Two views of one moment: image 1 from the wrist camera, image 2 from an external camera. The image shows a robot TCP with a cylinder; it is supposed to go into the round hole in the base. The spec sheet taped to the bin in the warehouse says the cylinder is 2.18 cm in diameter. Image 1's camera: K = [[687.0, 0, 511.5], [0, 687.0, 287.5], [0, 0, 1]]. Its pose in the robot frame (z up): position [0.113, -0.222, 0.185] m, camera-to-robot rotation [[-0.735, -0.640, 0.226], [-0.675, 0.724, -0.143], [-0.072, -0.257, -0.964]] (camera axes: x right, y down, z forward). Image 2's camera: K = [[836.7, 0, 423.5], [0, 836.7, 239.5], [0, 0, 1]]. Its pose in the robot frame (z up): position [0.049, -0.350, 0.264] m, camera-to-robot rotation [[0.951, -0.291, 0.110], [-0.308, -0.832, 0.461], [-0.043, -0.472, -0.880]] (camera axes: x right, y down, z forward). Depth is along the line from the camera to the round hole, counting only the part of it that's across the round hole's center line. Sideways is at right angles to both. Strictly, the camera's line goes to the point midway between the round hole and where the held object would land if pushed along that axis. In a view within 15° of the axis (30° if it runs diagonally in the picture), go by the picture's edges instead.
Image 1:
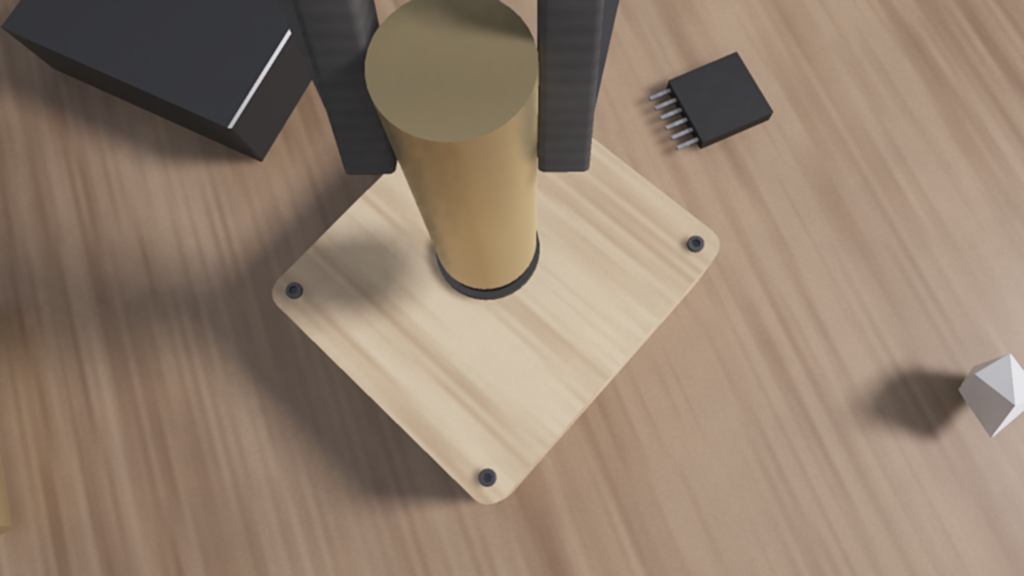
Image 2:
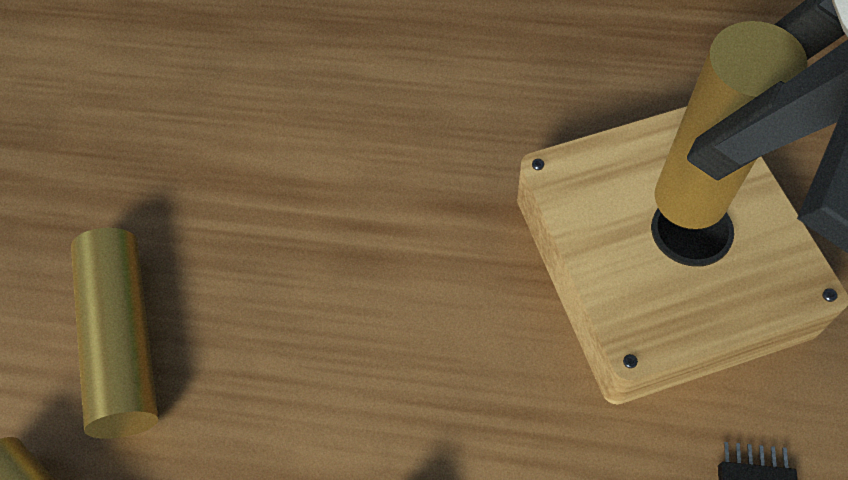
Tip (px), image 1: (486, 240)
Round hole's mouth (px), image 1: (487, 247)
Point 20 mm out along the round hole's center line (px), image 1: (477, 218)
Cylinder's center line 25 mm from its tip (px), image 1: (477, 194)
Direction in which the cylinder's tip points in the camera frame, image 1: [0.03, 0.27, 0.96]
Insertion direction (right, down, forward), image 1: [0.07, 0.26, 0.96]
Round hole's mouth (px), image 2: (693, 228)
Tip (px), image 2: (691, 196)
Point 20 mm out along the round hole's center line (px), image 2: (709, 195)
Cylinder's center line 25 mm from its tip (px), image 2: (712, 152)
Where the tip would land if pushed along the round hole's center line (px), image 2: (677, 226)
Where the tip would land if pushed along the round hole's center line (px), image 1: (494, 265)

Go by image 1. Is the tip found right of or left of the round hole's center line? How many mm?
0 mm

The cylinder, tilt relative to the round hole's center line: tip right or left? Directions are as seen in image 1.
Left

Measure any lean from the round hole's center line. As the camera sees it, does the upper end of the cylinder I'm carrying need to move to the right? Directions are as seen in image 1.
No

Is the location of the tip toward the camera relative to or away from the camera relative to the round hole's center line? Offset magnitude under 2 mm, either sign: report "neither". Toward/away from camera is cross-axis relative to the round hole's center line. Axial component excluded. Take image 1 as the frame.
Toward

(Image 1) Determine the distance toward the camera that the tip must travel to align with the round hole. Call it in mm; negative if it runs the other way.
-5
